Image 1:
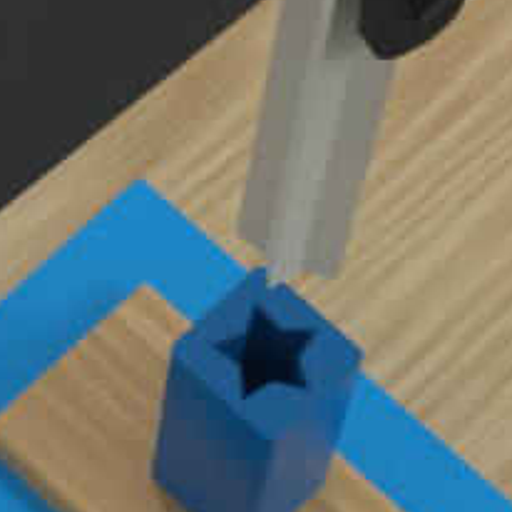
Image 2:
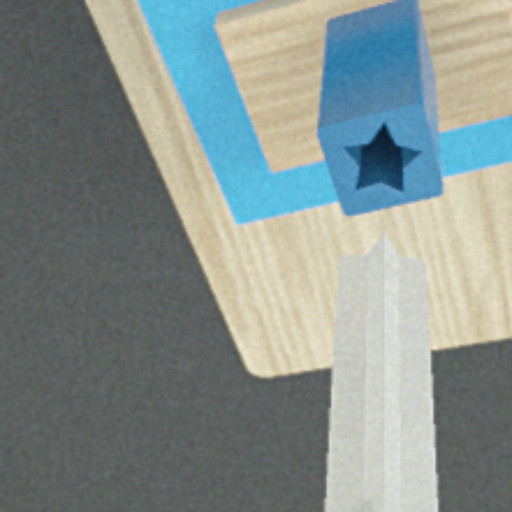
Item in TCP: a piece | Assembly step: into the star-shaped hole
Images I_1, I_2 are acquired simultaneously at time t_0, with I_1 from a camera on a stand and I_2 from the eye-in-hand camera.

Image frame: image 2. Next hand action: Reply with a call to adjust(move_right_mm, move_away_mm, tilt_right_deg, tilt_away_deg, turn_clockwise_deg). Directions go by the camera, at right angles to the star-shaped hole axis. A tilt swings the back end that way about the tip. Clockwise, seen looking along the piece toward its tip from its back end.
adjust(0.0, 0.0, 0, 0, 0)
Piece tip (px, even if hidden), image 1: (292, 245)
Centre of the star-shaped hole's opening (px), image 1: (267, 352)
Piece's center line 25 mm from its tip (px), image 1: (312, 162)
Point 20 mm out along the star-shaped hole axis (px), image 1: (280, 296)
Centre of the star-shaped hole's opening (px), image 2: (381, 163)
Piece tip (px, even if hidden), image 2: (381, 268)
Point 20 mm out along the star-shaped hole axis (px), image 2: (381, 217)
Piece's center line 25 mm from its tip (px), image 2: (381, 356)
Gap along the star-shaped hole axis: 36.8 mm
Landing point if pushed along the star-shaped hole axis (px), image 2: (381, 162)
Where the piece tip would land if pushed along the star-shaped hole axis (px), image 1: (267, 351)
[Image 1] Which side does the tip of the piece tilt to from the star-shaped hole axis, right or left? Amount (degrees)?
0°
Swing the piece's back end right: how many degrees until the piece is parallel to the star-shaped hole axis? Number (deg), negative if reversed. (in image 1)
0
